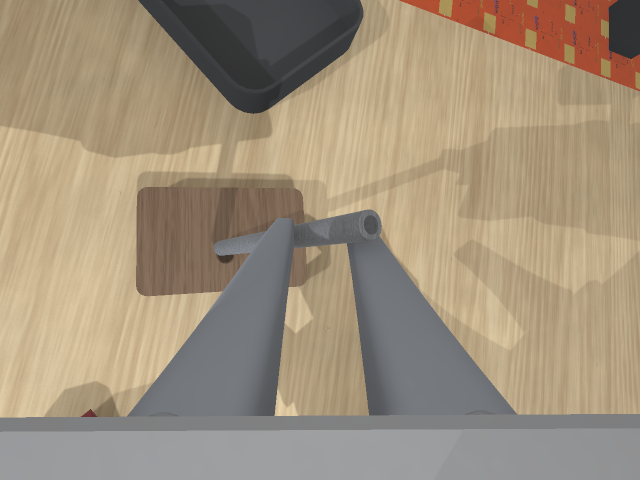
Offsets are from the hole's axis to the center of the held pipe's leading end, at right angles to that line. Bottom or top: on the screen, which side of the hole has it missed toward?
top
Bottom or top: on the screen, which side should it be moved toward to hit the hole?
bottom
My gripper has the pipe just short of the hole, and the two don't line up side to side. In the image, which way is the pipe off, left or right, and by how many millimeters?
Left, 2.6 mm
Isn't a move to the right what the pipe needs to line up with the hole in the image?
Yes
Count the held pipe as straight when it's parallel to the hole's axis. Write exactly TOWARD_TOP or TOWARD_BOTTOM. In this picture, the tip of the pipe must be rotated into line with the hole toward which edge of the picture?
TOWARD_BOTTOM
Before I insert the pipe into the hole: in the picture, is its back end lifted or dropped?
Dropped
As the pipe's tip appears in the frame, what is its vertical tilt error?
Tip tilted up
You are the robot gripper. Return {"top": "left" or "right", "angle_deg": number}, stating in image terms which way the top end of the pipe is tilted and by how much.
{"top": "right", "angle_deg": 21}
